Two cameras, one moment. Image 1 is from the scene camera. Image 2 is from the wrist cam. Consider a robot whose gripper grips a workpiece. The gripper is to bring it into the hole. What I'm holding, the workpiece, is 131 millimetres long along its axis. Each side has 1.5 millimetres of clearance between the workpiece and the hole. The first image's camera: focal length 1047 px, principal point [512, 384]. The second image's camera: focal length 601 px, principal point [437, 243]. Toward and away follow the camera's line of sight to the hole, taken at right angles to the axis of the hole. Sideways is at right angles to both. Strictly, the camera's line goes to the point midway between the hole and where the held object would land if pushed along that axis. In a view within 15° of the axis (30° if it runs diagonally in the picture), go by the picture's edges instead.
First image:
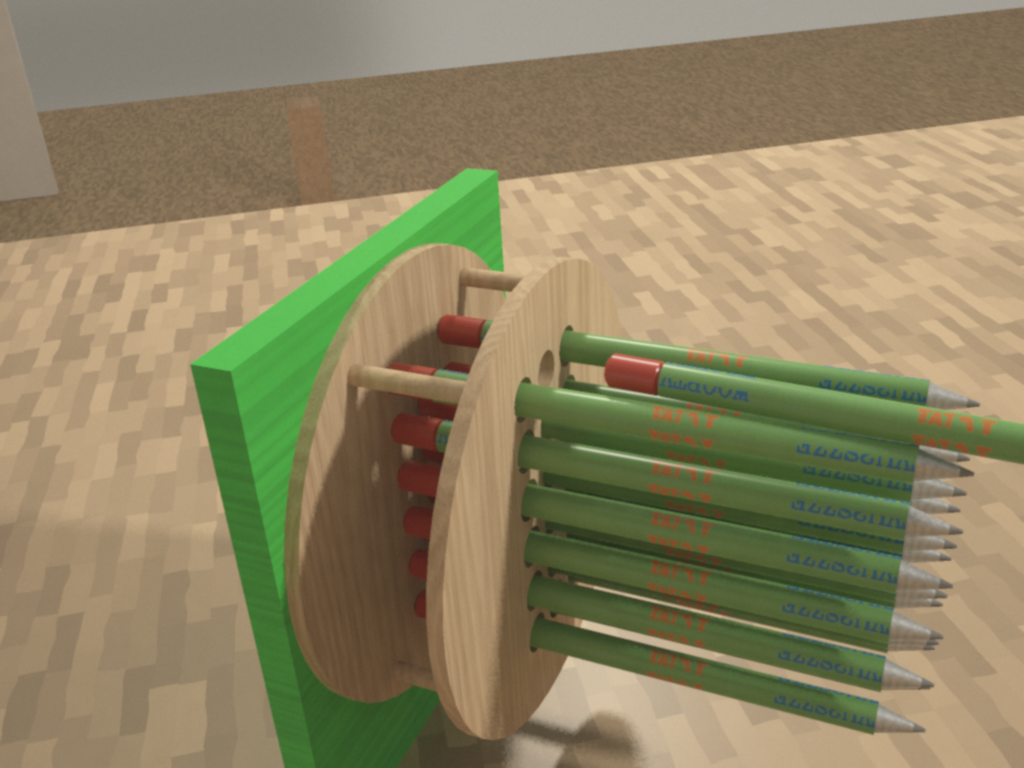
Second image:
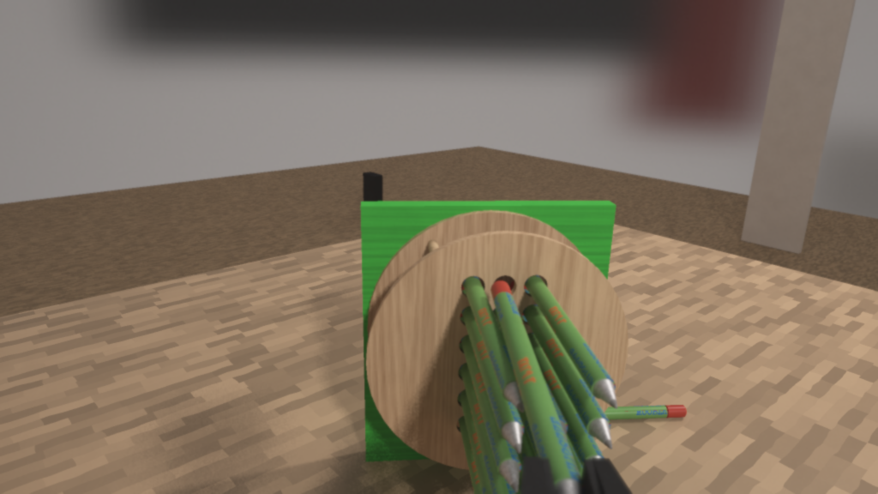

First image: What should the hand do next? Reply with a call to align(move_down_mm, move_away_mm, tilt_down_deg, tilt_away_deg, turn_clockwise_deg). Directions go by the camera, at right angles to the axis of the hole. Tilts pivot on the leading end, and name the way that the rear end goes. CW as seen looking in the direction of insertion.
align(2.6, 8.5, -2, 4, 0)
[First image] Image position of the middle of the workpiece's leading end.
[609, 369]
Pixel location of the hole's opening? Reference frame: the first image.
[546, 371]
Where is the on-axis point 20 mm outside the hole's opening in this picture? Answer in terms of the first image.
[625, 383]
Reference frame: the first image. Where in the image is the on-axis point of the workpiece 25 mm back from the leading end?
[716, 389]
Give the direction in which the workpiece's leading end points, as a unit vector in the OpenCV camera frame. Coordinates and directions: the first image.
[-0.89, -0.17, 0.43]
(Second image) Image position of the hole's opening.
[504, 286]
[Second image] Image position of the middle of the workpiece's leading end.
[499, 288]
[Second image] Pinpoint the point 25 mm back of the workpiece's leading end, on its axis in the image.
[508, 313]
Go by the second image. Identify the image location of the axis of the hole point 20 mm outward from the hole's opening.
[514, 304]
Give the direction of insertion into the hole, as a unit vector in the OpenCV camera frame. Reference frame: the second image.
[-0.09, -0.31, 0.95]
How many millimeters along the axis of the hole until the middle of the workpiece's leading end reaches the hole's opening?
18.0 mm
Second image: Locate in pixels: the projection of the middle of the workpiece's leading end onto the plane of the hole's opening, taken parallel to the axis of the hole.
[491, 273]
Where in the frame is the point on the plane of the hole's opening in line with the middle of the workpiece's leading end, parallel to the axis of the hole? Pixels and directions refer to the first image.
[535, 358]
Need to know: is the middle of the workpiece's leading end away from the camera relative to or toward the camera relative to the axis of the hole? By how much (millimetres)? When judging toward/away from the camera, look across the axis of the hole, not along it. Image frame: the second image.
Toward, 8.6 mm
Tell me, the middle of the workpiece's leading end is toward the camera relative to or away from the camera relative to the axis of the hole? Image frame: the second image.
Toward
